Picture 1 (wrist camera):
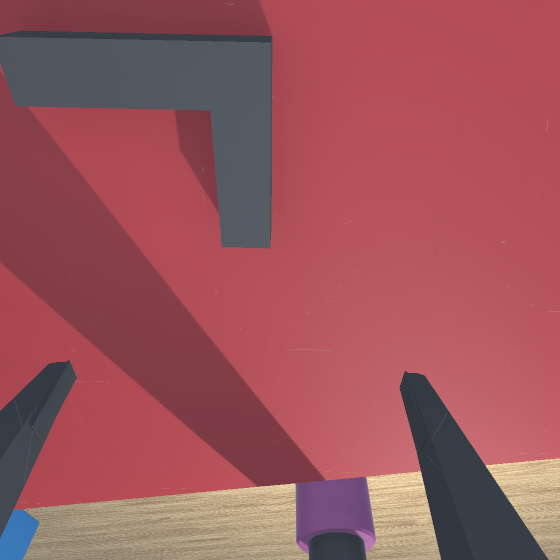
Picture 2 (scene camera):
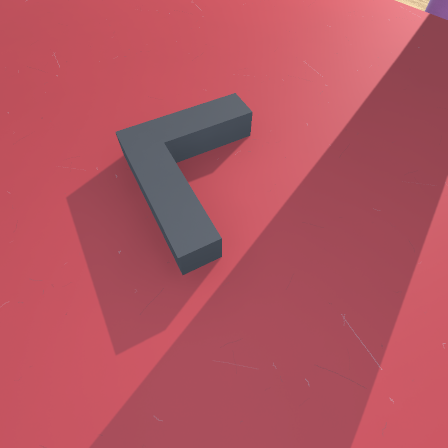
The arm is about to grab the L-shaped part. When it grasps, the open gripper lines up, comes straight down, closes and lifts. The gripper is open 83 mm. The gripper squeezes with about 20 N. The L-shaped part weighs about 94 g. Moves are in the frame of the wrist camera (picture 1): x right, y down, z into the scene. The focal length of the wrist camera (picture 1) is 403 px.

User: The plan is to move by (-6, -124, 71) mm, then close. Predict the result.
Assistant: A finger hits the L-shaped part on the way in.

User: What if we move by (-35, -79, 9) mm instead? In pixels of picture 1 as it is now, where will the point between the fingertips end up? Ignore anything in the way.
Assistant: (113, 78)

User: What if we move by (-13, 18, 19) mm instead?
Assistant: (200, 418)

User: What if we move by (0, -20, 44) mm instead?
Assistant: (250, 290)

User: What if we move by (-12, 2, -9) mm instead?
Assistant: (181, 392)

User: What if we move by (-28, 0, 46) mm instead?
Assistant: (173, 345)

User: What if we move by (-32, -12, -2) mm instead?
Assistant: (107, 328)

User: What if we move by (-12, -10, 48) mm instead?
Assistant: (218, 317)

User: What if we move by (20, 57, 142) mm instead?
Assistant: (295, 413)
